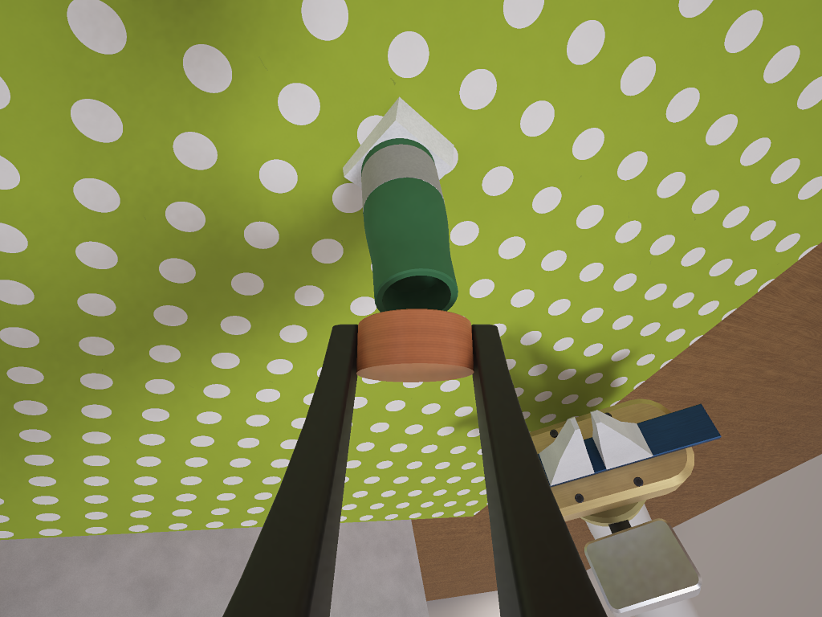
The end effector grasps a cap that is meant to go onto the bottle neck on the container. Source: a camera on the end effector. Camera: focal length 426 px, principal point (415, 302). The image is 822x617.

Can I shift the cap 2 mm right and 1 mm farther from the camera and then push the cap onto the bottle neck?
No. Tilt the cap's tail end 6.8 degrees right and 19.7 degrees closer to the camera, pivoting on its leading end. Then make that move, and slide it straight on.

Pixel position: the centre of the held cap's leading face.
(414, 325)

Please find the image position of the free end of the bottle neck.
(416, 298)

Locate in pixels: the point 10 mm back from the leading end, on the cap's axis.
(415, 364)

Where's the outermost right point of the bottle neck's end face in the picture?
(456, 293)

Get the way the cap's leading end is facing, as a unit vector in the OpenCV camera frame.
[-0.01, -0.95, 0.32]

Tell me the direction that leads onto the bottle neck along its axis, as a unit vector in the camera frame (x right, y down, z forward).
[-0.11, -0.78, 0.62]

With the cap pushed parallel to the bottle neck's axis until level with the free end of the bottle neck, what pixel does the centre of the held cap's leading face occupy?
(410, 296)
